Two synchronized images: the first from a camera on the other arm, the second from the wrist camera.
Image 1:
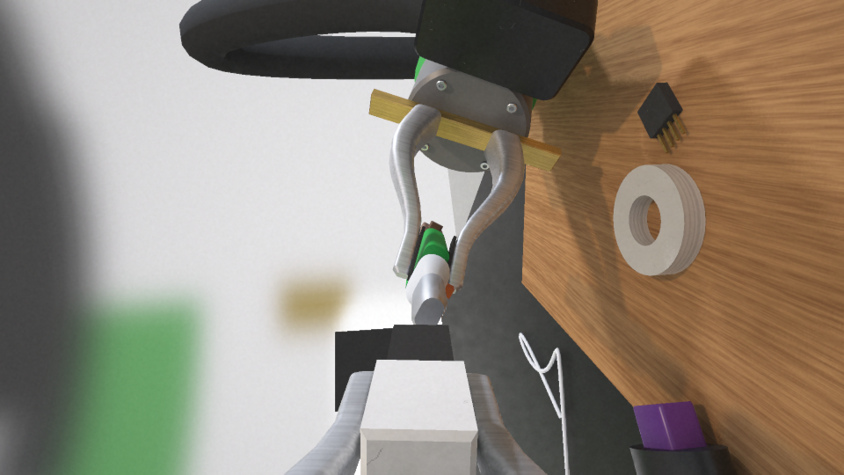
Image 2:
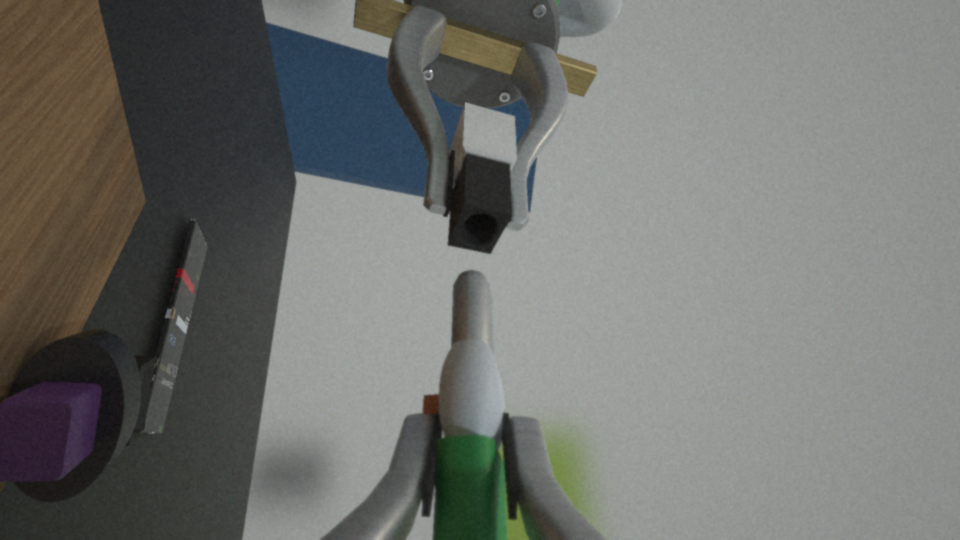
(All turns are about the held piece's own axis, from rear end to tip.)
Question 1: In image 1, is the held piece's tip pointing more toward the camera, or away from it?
toward
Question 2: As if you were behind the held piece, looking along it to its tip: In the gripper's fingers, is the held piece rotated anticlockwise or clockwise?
anticlockwise
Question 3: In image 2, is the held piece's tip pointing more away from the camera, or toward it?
away
